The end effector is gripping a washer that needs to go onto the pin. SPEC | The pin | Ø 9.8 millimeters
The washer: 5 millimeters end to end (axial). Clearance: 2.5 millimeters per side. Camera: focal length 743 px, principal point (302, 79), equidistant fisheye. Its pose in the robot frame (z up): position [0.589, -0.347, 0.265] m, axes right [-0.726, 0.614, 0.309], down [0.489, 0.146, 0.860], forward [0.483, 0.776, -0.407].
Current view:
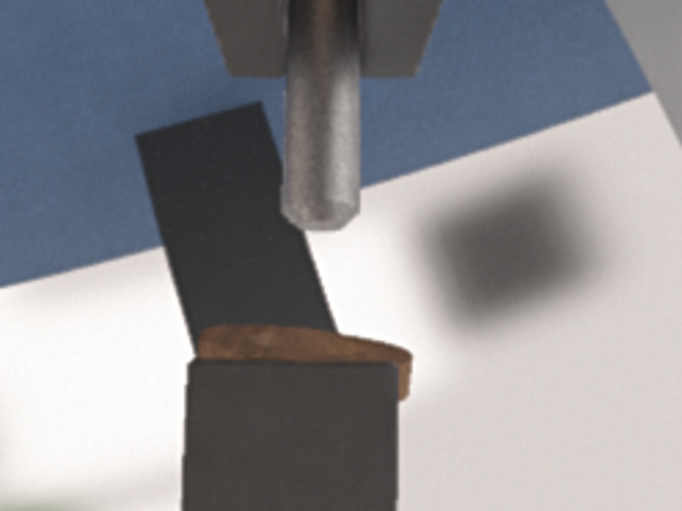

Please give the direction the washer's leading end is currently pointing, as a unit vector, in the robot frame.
[-0.46, 0.07, -0.88]

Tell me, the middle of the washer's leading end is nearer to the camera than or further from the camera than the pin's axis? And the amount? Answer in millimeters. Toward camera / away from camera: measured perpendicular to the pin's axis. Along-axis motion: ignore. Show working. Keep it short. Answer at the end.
Leading end at (306, 343), pin at (321, 227)
Gap along the axis ≈ 13.9 mm
Pushed straight on, it lands at (308, 237)
Its miss has a component of 10.4 px further from the camera
Scale that way ≈ 1.82 px/mm
Offset = 10.4 / 1.82 = 5.7 mm
Answer: further, 5.7 mm

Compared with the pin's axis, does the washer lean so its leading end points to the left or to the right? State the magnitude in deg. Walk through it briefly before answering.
Leading end at (306, 343)
10 mm back along its center line: (298, 418)
If it were straight, that would be at (305, 421)
The difference has a component of 7.3 px to the left
At about 8.01 px/mm, that's 7.3 / 8.01 = 0.9 mm
Its back end leans asin(0.9 / 10) = 5° that way, so its leading end points to the right
Answer: right, 5°

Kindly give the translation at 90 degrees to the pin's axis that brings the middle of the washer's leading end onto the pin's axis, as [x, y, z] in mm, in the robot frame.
[-4.8, -3.5, 0.5]

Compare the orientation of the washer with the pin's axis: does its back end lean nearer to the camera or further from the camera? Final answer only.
further

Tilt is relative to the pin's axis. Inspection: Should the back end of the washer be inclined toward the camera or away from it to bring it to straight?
The back end should be inclined 14° toward the camera.

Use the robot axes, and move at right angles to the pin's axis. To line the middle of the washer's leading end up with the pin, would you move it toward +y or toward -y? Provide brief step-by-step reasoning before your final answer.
Move to the right ≈ 1.6 mm, along [-0.73, 0.60, 0.33]
Move further from the camera ≈ -5.7 mm, along [0.64, 0.77, 0.00]
y: 1.6 × 0.6 + -5.7 × 0.77 = -3.4 mm
Answer: -y
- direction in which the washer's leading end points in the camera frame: [0.10, -0.98, 0.19]
